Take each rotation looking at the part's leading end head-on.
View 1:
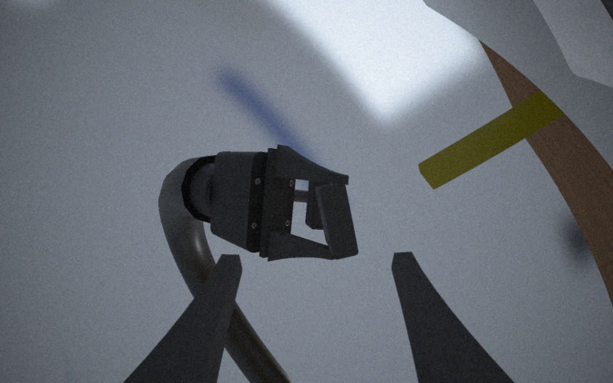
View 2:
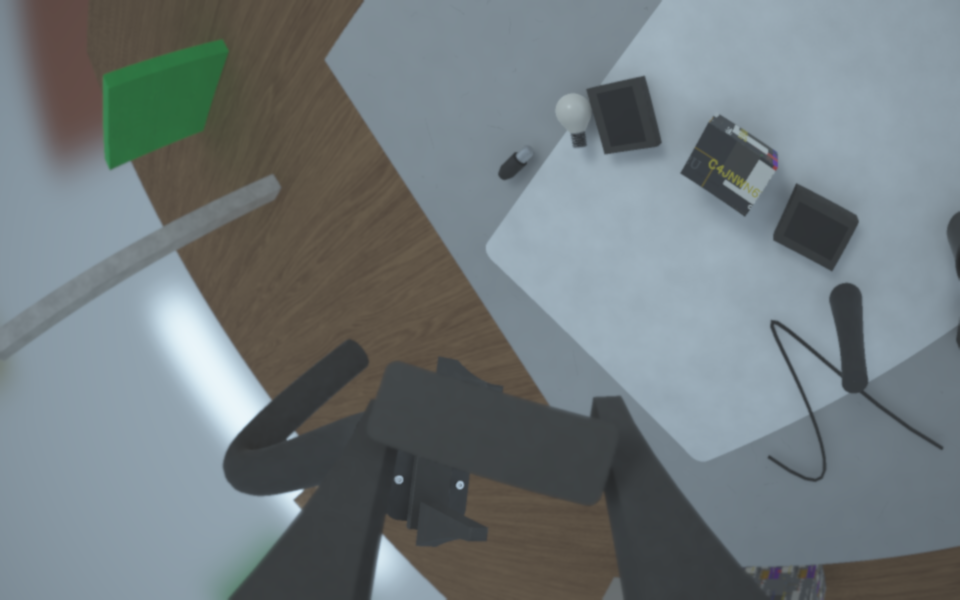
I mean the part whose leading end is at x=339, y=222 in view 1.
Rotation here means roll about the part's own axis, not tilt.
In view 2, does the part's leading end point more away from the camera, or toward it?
Away
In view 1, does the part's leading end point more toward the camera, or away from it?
Toward
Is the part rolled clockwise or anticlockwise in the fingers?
Anticlockwise
